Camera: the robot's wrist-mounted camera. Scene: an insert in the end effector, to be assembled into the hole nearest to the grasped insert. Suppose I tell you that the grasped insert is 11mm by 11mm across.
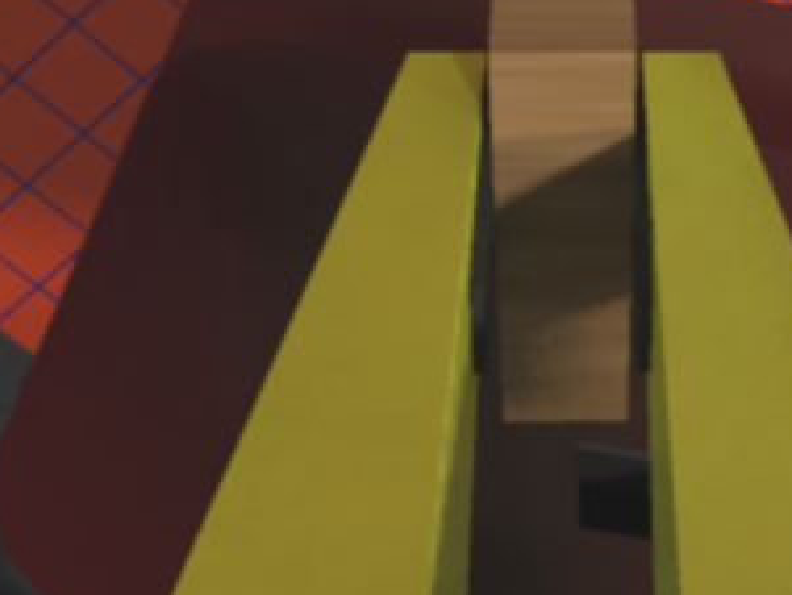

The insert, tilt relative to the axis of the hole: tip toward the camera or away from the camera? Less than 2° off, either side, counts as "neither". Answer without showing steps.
away
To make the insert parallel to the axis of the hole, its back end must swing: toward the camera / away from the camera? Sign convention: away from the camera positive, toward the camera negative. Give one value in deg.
+14
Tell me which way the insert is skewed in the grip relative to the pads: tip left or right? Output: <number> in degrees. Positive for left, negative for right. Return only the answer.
0
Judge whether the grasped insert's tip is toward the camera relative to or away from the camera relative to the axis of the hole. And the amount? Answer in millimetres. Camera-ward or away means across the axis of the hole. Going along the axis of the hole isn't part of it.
3.1 mm toward
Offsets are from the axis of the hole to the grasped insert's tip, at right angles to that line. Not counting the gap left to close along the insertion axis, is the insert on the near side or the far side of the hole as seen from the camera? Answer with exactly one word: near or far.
near
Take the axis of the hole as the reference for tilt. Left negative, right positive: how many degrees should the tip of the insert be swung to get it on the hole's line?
-12°
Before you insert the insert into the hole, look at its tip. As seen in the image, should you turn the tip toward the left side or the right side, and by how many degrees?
The left side, 12 degrees
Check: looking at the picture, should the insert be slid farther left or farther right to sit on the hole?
Farther right
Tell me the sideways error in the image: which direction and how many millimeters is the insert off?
Left, 9.9 mm
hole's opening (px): (635, 492)
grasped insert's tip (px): (565, 373)
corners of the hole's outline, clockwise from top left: (577, 443), (686, 463), (697, 544), (581, 524)
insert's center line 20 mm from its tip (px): (564, 212)
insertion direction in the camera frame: [-0.28, 0.88, 0.39]
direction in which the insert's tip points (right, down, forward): [-0.03, 0.81, 0.58]
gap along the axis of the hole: 12.6 mm
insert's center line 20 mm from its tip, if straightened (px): (624, 193)
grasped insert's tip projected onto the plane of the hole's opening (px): (531, 477)
